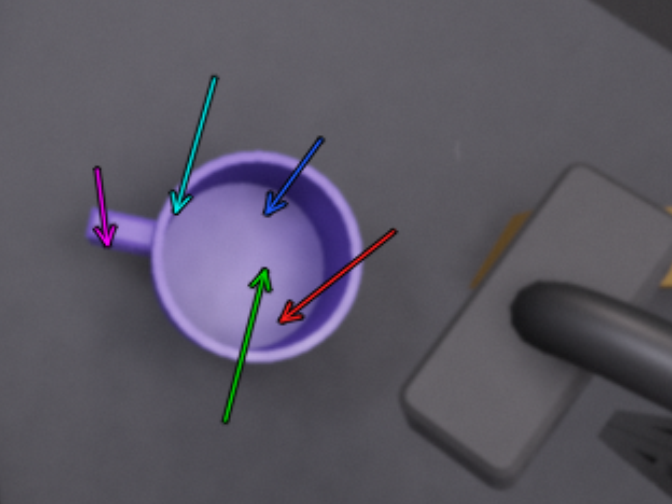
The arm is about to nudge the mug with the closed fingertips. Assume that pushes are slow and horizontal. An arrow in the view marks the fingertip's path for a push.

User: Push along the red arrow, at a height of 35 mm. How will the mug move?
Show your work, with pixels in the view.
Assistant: The push goes from [393, 231] to [282, 320].
In the view, it goes mostly left.
The center of mass is at [233, 259].
The push's line passes below the center of mass.
Pushing left, below the center of mass, turns it clockwise.
Answer: It slides, and turns clockwise by about 30° (seen from above).
